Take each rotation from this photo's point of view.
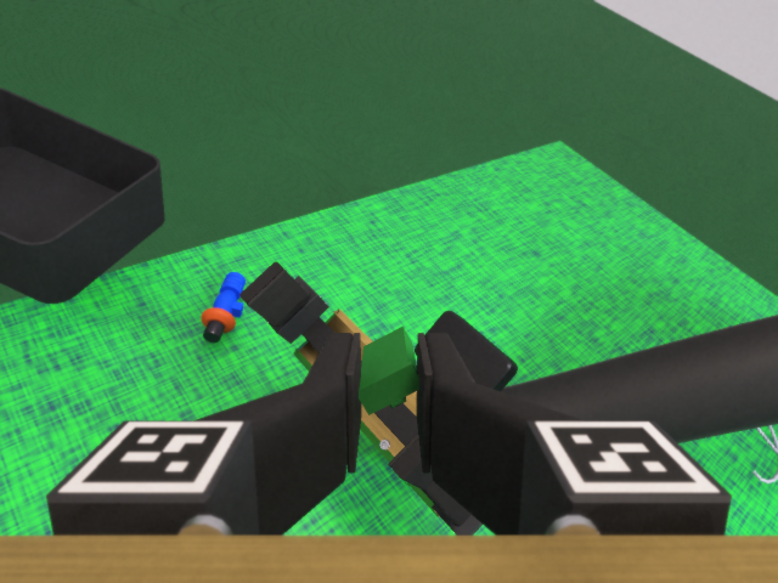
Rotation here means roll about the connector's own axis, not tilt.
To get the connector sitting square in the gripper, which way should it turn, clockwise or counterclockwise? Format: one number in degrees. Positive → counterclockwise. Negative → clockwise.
-28.2
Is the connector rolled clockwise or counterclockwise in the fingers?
Counterclockwise
